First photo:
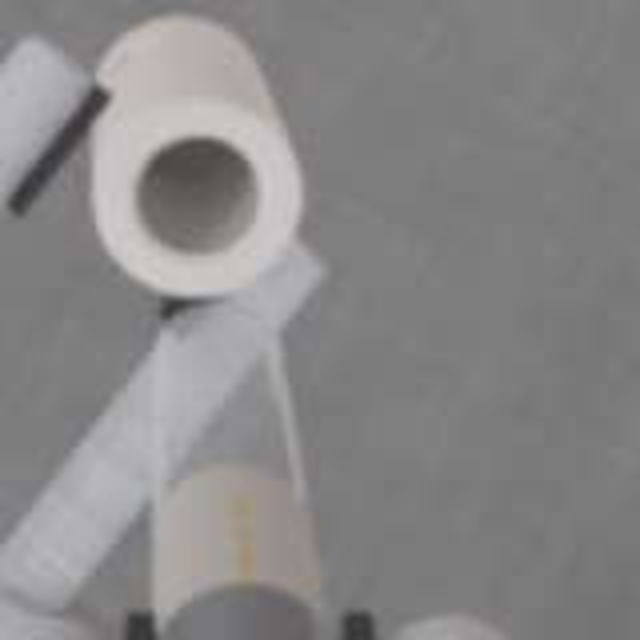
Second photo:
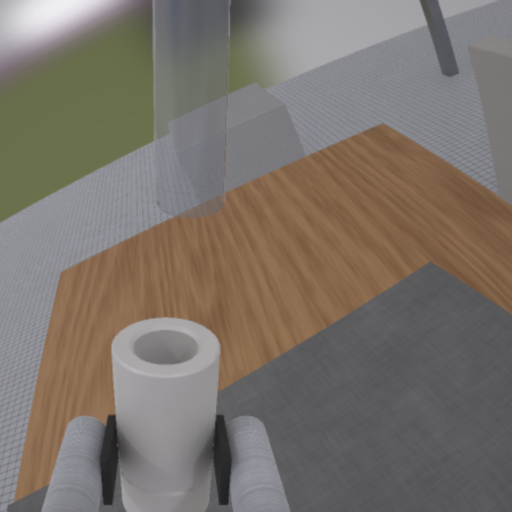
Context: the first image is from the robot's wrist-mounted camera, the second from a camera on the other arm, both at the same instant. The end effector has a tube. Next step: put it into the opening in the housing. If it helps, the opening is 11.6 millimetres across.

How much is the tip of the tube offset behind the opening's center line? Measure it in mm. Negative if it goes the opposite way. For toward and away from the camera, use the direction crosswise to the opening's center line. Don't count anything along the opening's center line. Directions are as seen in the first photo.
5.4

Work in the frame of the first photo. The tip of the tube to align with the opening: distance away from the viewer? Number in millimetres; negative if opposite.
-5.4

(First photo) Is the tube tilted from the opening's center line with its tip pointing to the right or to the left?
Right

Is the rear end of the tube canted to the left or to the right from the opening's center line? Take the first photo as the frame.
Left

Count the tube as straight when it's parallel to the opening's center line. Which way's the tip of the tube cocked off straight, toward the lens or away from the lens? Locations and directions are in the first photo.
Toward

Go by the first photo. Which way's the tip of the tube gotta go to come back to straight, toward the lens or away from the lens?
Away

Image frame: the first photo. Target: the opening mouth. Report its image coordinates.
[198, 198]

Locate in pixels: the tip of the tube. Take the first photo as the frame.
[218, 356]

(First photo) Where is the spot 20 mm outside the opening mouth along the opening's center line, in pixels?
[212, 265]

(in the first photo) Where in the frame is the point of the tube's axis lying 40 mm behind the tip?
[238, 611]

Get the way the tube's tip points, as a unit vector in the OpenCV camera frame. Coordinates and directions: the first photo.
[-0.07, -0.35, 0.93]

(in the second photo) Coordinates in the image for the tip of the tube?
[189, 206]

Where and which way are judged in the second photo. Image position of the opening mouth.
[165, 343]

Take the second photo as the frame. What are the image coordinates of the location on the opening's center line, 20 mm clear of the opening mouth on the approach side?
[165, 237]

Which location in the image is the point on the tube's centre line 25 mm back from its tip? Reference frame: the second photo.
[191, 34]

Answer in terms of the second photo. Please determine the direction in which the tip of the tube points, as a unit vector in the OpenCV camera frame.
[0.01, 0.85, 0.53]

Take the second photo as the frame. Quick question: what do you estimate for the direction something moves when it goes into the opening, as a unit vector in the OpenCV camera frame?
[0.00, 0.88, 0.48]

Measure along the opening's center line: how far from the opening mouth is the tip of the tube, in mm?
26.6 mm

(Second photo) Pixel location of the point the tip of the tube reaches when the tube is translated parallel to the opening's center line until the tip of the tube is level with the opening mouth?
[186, 357]

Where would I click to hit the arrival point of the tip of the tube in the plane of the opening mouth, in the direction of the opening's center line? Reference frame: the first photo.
[199, 255]
